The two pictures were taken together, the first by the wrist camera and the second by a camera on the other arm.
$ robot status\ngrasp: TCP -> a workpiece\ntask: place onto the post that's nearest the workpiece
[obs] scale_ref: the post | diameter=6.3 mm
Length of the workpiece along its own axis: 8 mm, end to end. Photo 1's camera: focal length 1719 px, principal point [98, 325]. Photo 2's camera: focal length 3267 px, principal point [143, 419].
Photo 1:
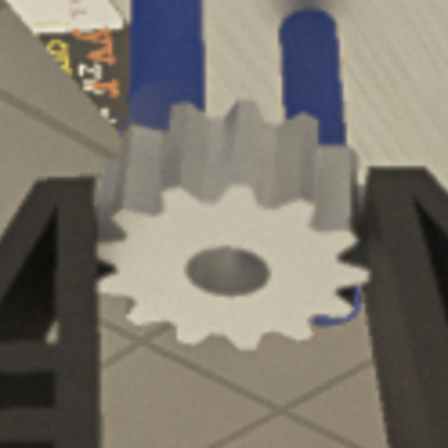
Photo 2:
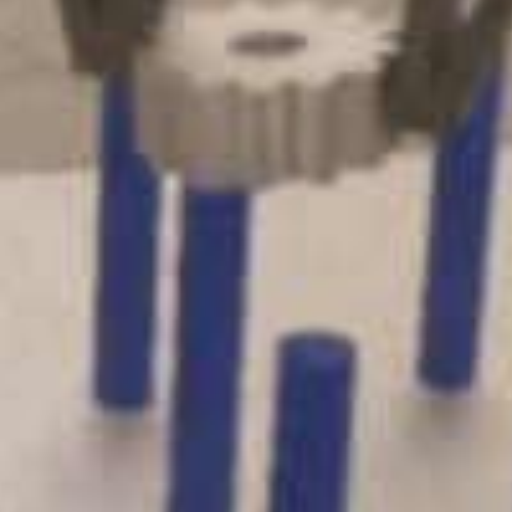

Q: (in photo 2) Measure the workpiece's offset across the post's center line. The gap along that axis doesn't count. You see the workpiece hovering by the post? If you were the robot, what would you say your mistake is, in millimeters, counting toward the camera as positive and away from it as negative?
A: +5.0 mm

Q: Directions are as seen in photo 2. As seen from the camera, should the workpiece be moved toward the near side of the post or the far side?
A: far

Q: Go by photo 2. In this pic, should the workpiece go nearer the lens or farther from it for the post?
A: Farther

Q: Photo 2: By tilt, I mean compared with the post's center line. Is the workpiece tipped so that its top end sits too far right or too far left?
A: left

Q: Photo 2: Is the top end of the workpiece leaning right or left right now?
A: Left

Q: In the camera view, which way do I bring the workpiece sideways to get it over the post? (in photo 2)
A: To the left

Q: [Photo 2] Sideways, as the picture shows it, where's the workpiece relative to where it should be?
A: Too far right

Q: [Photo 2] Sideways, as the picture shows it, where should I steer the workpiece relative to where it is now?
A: Further left
